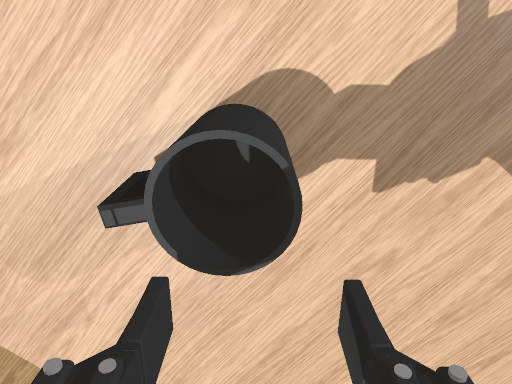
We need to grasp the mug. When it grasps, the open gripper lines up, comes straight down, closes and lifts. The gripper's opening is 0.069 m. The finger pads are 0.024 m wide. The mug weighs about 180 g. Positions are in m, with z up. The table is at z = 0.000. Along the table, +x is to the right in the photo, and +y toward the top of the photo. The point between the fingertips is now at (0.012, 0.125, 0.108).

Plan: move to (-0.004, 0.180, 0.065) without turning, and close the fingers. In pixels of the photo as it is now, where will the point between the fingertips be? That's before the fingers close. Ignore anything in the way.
(222, 146)

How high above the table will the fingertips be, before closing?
0.065 m

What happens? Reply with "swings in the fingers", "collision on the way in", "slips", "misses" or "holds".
holds

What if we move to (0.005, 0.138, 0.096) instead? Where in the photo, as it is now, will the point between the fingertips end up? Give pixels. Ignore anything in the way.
(239, 261)

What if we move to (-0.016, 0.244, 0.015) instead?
(204, 7)
